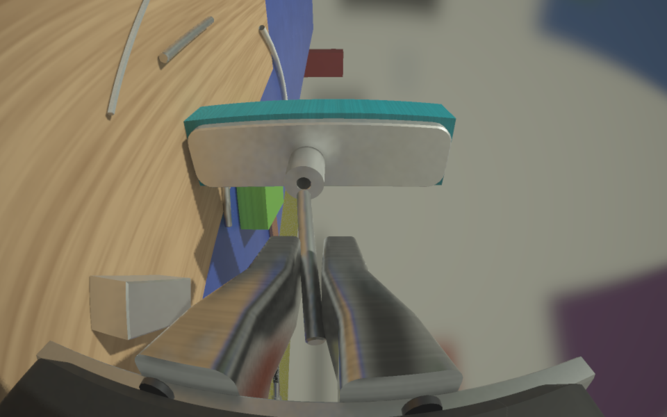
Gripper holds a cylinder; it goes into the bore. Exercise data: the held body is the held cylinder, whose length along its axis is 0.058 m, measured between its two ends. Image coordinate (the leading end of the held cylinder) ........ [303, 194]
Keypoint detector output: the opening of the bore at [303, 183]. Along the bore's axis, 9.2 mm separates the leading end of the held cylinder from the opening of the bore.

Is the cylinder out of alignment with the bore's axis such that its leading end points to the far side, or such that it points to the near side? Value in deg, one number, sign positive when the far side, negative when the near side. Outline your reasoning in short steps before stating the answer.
Leading end at [303, 194]
50 mm back along its center line: [313, 314]
If it were straight, that would be at [289, 307]
The difference has a component of 5.8 px to the far side
At about 1.94 px/mm, that's 5.8 / 1.94 = 3.0 mm
Its back end leans asin(3.0 / 50) = 3° that way, so its leading end points to the near side
Final answer: -3

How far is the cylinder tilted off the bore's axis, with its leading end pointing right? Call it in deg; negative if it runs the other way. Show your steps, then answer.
Leading end at [303, 194]
50 mm back along its center line: [313, 314]
If it were straight, that would be at [289, 307]
The difference has a component of 25.2 px right
At about 3.8 px/mm, that's 25.2 / 3.8 = 6.6 mm
Its back end leans asin(6.6 / 50) = 8° that way, so its leading end points left
Final answer: -8

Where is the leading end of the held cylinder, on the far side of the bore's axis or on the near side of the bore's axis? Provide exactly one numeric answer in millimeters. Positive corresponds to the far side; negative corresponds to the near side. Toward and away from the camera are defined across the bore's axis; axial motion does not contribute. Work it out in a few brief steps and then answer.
Leading end at [303, 194], bore at [303, 183]
Gap along the axis ≈ 9.2 mm
Pushed straight in, it lands at [305, 181]
Its miss has a component of 2.5 px to the near side
Scale that way ≈ 2.04 px/mm
Offset = 2.5 / 2.04 = 1.2 mm
Final answer: -1.2

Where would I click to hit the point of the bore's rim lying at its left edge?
[296, 182]

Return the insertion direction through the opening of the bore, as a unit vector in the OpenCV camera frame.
[0.00, -0.62, 0.79]

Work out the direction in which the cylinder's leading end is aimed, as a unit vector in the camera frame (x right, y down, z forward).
[-0.12, -0.68, 0.73]
